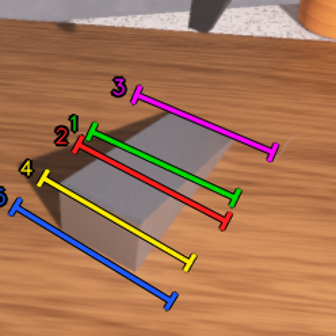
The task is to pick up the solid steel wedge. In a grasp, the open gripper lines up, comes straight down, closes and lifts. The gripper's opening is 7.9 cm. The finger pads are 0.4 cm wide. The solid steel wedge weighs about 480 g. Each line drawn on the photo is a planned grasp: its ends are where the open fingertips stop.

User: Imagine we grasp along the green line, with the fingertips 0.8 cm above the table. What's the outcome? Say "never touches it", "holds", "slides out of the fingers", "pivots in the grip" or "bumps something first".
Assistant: holds
